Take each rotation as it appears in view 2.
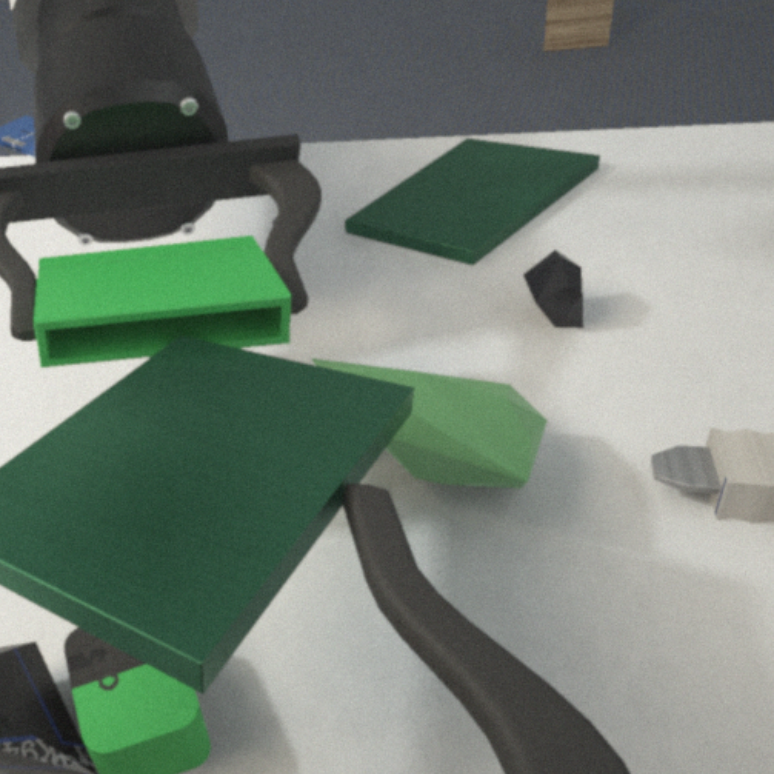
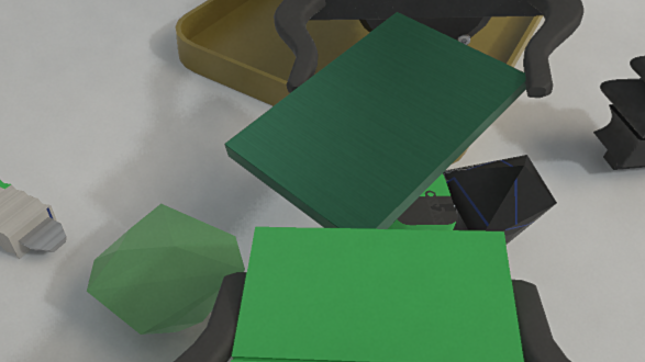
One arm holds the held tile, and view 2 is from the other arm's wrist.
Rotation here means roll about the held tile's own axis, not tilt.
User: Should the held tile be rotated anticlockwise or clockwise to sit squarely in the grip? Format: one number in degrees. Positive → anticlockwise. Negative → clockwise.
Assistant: 4
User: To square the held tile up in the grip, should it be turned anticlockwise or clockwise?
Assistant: anticlockwise
